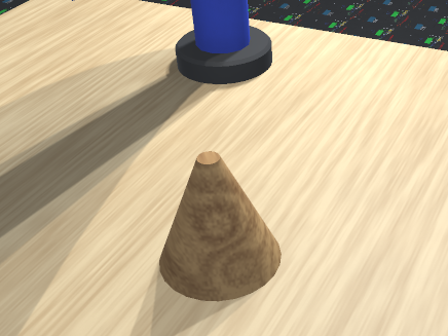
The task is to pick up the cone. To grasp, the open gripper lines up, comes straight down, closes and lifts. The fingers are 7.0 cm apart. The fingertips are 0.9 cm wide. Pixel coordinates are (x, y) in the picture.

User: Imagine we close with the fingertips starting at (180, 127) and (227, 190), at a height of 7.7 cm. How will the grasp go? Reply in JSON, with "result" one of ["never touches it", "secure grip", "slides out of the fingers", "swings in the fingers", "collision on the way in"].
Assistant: {"result": "never touches it"}
